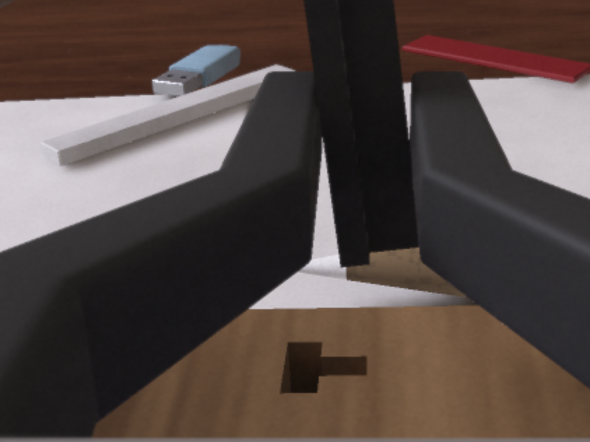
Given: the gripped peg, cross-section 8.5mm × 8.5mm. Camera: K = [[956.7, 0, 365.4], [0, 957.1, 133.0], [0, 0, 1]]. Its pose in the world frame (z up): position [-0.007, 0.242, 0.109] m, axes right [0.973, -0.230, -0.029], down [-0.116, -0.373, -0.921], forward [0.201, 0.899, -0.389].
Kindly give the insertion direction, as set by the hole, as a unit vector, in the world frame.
[0.00, 0.00, -1.00]
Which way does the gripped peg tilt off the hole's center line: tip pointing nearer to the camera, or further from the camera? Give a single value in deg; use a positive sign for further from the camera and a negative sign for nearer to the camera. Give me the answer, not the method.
-6.9
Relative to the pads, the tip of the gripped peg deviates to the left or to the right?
Right
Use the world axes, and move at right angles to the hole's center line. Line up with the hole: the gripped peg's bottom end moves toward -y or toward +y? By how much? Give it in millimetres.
+y, 4 mm
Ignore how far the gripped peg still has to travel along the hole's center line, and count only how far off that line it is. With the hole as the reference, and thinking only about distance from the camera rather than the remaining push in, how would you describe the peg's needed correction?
Further from the camera
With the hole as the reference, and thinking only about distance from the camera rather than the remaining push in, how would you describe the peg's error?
Closer to the camera than the target
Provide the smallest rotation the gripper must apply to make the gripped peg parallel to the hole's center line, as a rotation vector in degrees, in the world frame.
[8, 4, 0]
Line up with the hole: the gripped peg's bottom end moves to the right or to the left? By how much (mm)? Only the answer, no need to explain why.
Left, 7 mm
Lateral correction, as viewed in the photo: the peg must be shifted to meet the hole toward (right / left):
Left
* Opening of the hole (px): (325, 366)
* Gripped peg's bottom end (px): (381, 247)
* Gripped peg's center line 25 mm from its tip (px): (352, 15)
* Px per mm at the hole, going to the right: 8.6
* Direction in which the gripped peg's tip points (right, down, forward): [0.12, 0.95, 0.28]
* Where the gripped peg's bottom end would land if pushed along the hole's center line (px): (384, 378)
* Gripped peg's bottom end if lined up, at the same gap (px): (318, 237)
